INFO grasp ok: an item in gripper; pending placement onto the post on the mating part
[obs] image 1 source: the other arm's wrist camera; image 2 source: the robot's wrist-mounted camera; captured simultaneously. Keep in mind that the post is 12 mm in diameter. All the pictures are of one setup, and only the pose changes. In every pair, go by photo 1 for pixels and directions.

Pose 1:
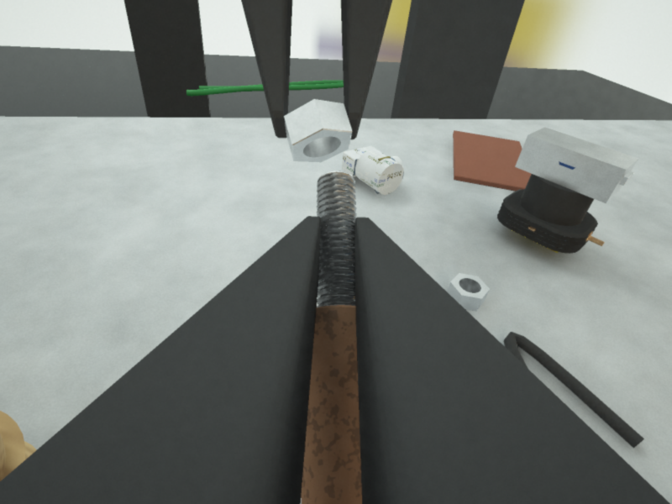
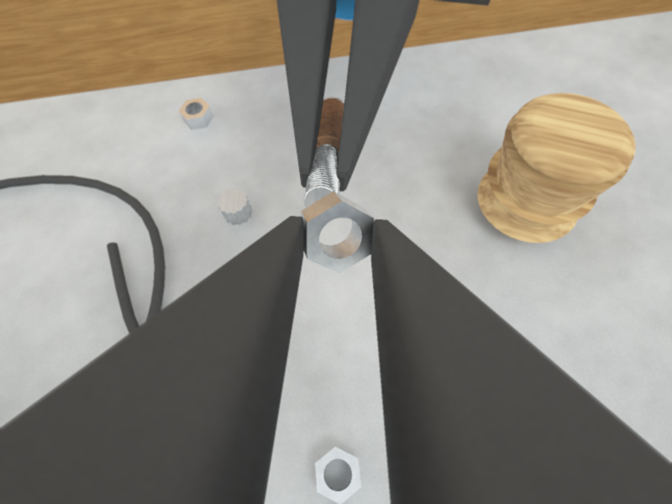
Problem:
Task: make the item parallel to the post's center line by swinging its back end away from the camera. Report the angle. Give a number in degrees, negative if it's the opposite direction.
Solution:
11
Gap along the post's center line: 13 mm

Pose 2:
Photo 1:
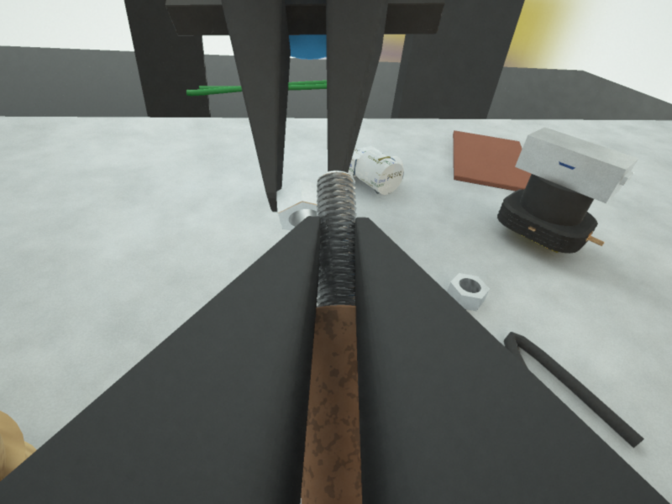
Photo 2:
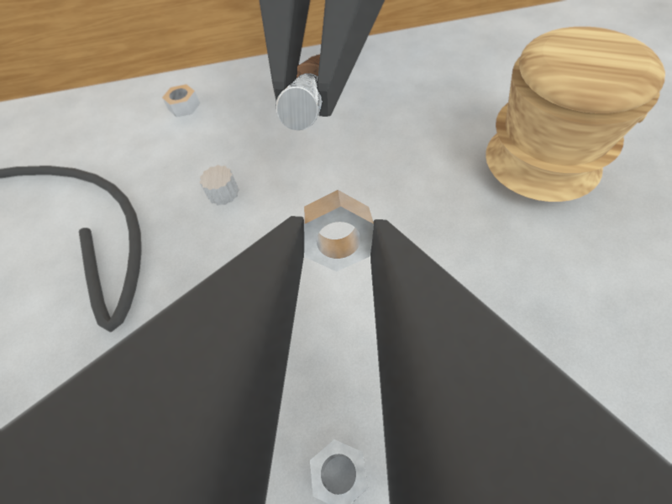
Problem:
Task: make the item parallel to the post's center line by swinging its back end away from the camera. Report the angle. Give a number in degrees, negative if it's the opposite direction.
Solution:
-7
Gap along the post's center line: 4 mm

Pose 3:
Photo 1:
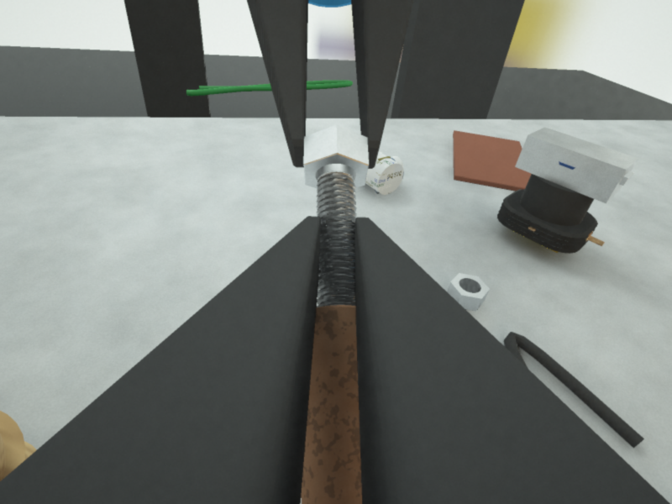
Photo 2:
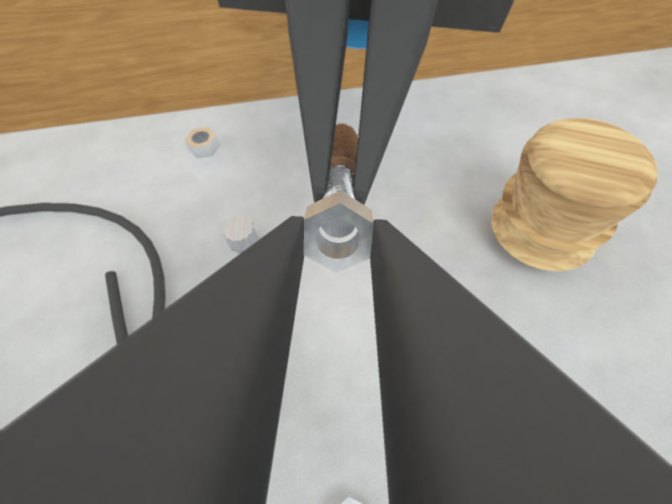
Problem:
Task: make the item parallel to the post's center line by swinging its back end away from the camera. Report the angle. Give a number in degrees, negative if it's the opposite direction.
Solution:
0
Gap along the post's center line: 2 mm

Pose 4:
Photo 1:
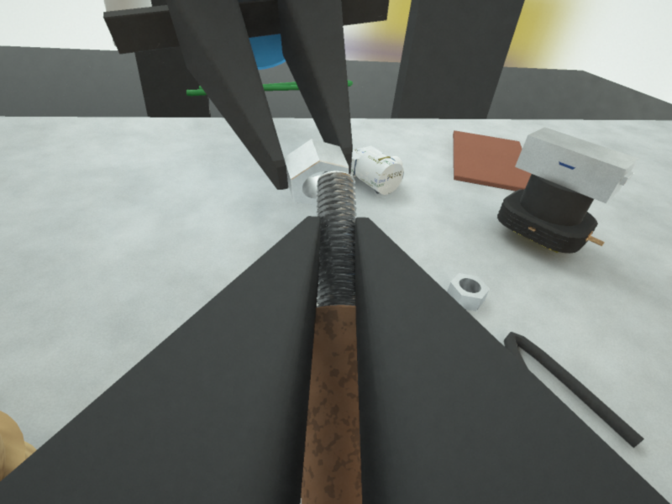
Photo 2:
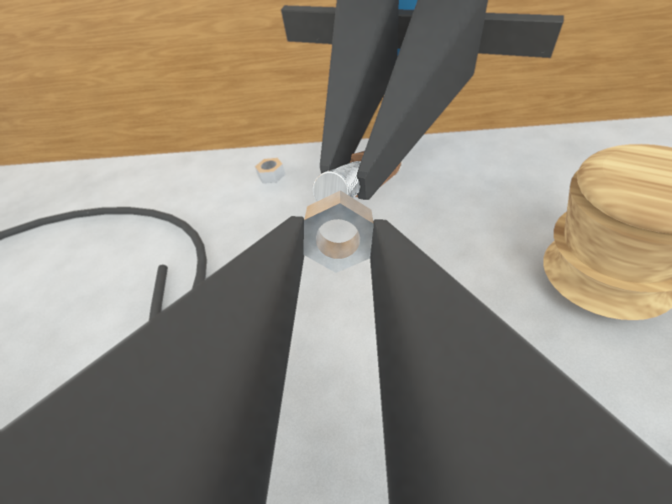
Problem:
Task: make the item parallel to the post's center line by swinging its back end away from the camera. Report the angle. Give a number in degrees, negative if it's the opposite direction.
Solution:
-10
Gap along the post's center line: 4 mm

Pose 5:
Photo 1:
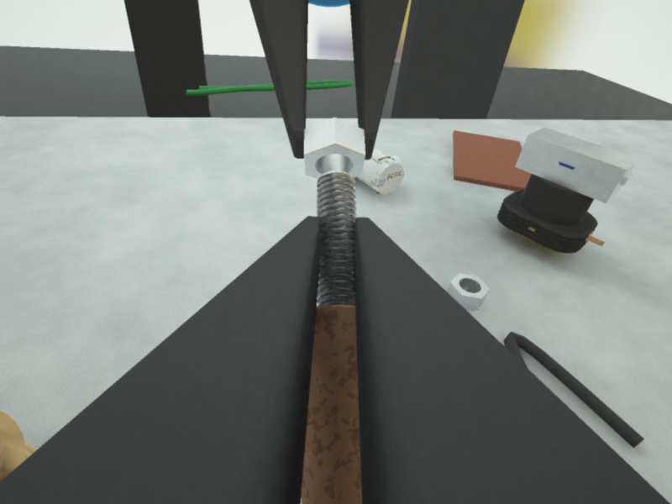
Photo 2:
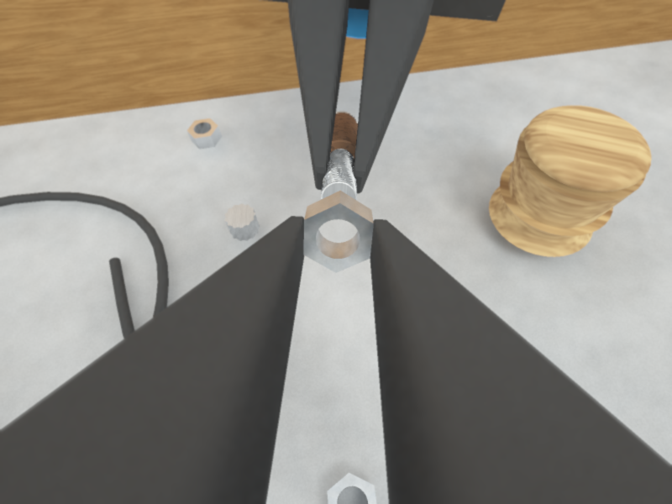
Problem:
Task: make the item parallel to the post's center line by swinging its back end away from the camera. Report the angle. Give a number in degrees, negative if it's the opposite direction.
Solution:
0
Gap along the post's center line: 9 mm
